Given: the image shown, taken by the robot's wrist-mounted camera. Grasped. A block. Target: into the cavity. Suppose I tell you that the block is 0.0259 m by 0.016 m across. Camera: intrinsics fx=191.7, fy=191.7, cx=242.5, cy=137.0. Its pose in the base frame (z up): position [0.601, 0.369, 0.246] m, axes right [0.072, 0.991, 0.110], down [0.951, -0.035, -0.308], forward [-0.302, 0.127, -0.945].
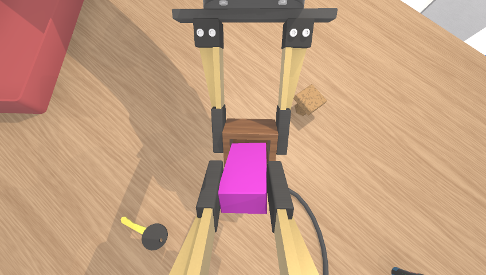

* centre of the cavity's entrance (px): [249, 151]
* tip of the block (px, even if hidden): [249, 151]
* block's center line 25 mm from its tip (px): [246, 171]
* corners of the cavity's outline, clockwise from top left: [229, 139], [270, 140], [268, 163], [230, 162]
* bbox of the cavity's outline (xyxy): [229, 139, 270, 163]
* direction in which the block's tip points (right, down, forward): [0.10, -0.47, 0.87]
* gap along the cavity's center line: 0.0049 m
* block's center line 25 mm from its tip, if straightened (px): [248, 171]
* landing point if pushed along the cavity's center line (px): [249, 148]
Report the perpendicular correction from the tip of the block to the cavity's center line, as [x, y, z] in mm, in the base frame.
[2.3, 0.1, -2.4]
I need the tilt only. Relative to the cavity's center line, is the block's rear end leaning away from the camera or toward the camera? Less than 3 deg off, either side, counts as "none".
none
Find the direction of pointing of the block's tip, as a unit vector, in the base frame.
[-0.71, 0.23, -0.67]
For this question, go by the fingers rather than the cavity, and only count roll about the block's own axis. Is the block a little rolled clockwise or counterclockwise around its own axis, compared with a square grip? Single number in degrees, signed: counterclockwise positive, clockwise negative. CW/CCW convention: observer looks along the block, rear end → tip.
+5
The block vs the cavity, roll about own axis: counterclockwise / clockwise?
counterclockwise
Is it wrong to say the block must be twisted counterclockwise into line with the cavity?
Yes
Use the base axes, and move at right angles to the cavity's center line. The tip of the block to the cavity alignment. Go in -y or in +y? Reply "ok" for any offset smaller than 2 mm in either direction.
ok
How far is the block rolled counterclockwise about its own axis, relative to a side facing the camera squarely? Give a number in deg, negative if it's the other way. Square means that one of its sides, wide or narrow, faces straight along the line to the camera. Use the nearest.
+11
